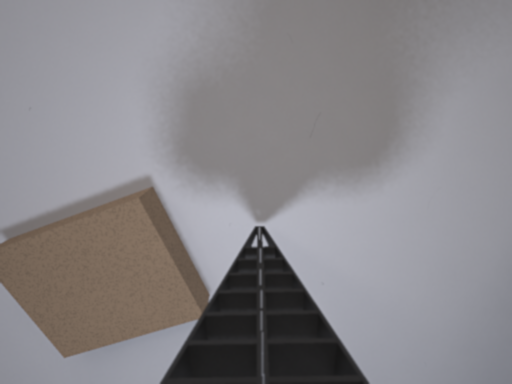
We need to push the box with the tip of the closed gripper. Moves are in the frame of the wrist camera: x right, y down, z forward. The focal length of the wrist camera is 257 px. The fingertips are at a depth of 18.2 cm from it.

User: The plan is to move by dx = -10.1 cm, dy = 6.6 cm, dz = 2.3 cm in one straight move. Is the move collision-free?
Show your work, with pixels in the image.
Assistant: Path of the gripper's tip: (259, 229) to (133, 307)
Height above the table: 1.1 cm to 1.1 cm
After 5.7 cm, a finger hits the box at (185, 283).
Answer: No

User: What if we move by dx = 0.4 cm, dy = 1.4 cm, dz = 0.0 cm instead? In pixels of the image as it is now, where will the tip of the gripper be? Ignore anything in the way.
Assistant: (265, 249)

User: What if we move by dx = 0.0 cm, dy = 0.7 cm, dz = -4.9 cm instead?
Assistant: (261, 256)

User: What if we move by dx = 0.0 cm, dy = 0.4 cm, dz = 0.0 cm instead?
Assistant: (259, 234)

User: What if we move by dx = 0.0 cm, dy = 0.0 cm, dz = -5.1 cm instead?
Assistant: (261, 244)

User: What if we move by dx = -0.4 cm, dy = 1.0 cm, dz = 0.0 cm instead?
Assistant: (254, 243)
